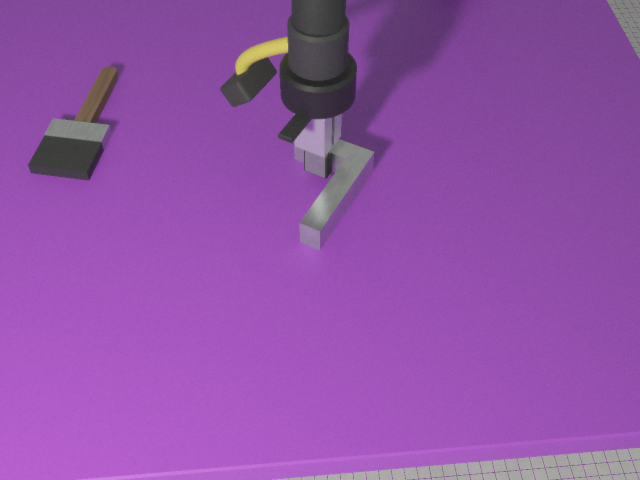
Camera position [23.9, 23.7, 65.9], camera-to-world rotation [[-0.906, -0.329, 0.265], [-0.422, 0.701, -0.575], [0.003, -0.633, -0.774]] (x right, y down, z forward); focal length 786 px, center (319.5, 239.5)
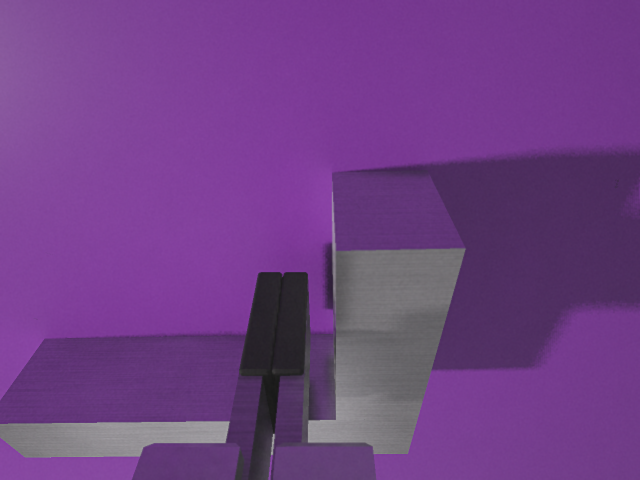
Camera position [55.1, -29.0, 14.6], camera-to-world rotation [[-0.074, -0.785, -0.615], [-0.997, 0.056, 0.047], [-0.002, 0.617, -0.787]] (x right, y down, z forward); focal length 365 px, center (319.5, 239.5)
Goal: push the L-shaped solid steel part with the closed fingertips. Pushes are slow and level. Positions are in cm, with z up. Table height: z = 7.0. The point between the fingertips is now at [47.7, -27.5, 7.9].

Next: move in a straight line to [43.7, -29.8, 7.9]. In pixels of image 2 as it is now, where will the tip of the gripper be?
[371, 385]

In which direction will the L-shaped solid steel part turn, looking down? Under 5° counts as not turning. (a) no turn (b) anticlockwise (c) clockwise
c
